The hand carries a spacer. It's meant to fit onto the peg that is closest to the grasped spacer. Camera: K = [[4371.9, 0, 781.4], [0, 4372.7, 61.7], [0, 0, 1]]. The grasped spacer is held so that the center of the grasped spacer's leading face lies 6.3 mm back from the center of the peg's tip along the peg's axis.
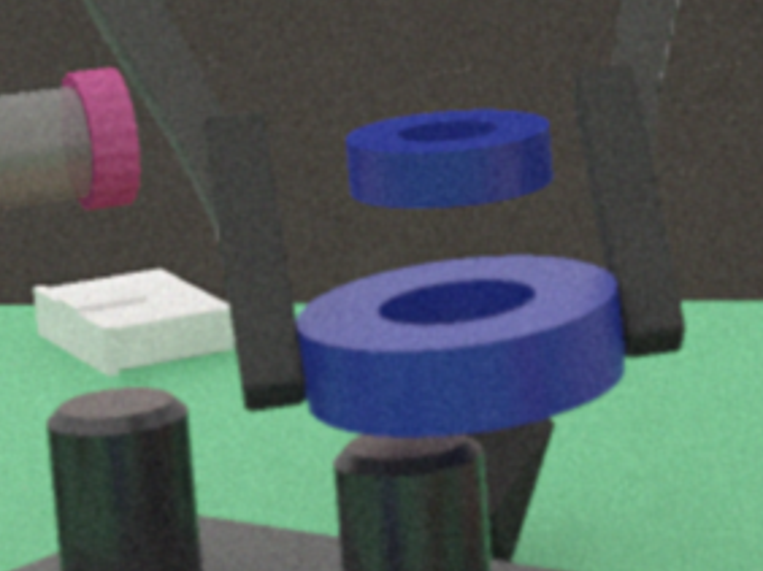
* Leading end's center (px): [467, 387]
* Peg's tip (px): [406, 441]
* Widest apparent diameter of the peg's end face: 120 px
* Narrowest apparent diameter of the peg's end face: 32 px
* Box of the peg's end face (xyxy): [346, 425, 466, 458]
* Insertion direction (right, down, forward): [0.06, 0.98, 0.19]
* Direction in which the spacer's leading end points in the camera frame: [0.10, 0.97, 0.22]
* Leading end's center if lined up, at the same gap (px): [402, 397]
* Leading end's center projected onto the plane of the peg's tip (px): [470, 431]
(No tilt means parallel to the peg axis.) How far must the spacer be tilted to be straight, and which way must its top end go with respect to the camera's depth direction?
2 degrees, top end away from the camera
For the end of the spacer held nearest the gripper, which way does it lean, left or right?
left
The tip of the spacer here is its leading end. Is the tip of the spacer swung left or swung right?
It's swung right.
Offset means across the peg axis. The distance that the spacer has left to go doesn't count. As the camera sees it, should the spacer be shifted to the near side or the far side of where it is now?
the near side
